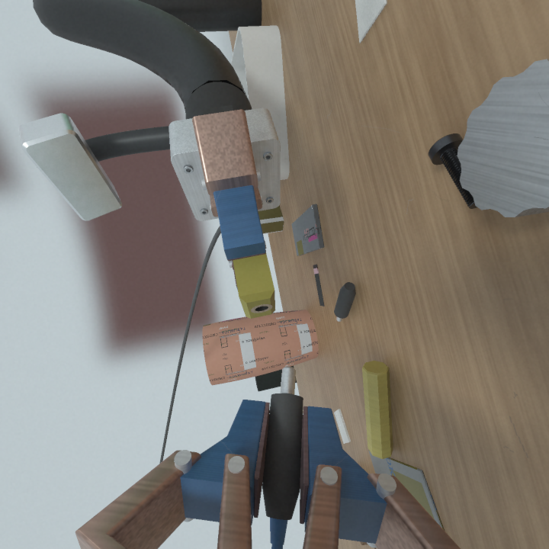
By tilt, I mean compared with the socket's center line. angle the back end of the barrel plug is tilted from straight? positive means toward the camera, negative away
+9°
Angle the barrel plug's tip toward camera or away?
toward
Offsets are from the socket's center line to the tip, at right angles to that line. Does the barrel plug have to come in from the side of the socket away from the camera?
No
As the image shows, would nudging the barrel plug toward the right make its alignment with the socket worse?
Yes
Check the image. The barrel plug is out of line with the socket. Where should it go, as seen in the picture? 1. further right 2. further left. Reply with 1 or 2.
2
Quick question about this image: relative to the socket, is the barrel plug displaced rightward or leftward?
It's displaced rightward.
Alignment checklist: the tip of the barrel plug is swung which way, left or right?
right
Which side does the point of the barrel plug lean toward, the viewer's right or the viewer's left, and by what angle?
The viewer's right, 17°
